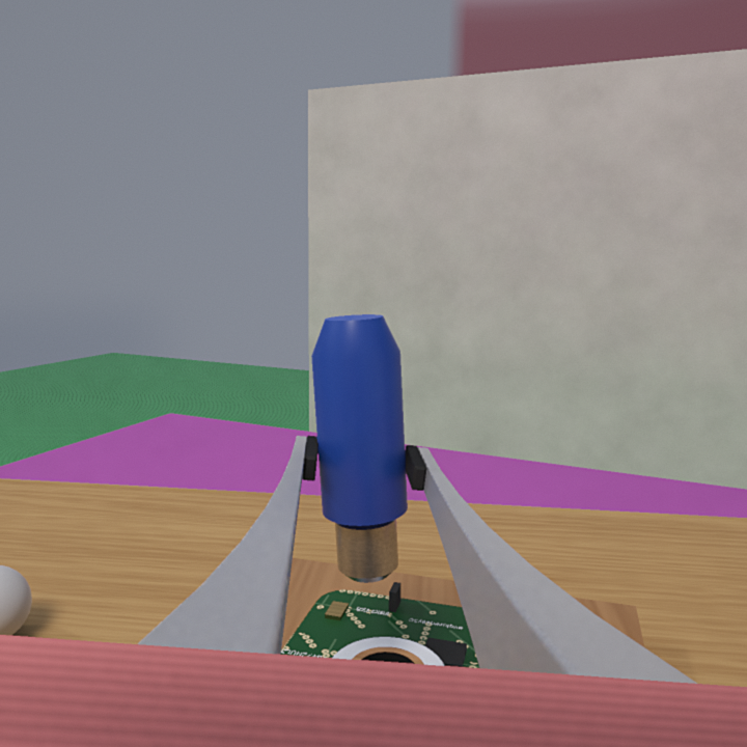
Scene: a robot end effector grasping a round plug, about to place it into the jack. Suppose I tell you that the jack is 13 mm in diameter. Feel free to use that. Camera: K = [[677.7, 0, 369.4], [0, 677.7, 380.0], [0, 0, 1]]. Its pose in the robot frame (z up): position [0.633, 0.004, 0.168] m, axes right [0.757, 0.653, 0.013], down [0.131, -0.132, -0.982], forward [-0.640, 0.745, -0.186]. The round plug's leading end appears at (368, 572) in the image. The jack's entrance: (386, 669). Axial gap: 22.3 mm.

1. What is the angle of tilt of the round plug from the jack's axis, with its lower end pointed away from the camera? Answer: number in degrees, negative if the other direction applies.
0

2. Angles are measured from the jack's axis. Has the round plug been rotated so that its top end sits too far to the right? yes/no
no

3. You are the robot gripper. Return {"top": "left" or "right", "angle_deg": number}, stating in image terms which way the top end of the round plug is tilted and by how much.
{"top": "left", "angle_deg": 4}

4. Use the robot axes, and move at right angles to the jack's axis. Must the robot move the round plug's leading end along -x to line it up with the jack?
No

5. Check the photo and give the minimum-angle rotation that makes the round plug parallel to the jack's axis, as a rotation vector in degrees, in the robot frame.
[-2, 3, 0]

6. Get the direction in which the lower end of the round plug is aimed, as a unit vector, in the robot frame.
[0.05, 0.04, -1.00]

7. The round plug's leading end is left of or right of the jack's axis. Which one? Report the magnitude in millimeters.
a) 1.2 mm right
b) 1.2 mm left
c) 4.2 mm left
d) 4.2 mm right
c

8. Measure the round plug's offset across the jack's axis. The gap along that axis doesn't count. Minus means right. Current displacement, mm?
4.2 mm

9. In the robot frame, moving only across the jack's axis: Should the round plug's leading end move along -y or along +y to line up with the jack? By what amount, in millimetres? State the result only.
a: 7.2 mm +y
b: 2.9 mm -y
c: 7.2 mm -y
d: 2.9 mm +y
d
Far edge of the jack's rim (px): (386, 651)
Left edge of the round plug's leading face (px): (347, 573)
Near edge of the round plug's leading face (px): (368, 582)
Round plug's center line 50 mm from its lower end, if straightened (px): (371, 333)
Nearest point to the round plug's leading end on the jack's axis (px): (388, 572)
